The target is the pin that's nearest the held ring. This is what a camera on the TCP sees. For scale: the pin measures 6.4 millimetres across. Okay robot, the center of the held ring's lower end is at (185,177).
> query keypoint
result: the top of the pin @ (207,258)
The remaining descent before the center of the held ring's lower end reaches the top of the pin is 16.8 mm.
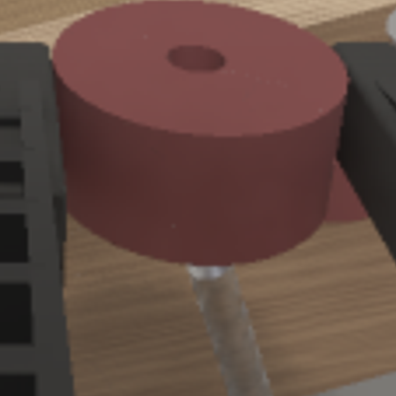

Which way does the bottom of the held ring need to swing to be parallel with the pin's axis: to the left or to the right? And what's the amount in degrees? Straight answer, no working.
right, 19°
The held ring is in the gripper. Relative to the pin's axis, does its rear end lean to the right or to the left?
right
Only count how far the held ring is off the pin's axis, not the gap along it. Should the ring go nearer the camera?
No
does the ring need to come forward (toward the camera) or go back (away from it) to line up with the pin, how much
back, 3.9 mm
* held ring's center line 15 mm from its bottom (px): (194,77)
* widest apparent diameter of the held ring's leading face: 280 px
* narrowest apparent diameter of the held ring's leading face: 156 px
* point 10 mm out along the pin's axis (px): (190,201)
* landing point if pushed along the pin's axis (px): (215,275)
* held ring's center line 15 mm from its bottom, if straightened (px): (155,82)
